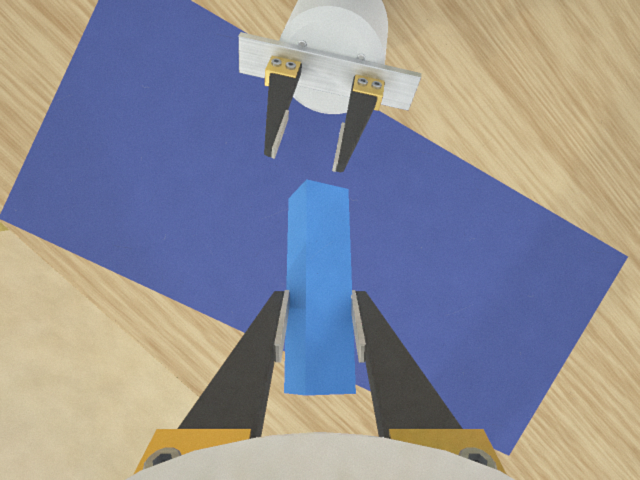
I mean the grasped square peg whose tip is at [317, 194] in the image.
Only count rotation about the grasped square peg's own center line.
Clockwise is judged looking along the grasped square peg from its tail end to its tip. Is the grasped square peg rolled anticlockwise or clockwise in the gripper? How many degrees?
26° clockwise
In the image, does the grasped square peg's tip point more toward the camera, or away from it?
Away
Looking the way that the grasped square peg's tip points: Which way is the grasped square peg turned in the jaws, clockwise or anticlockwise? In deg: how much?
26° clockwise
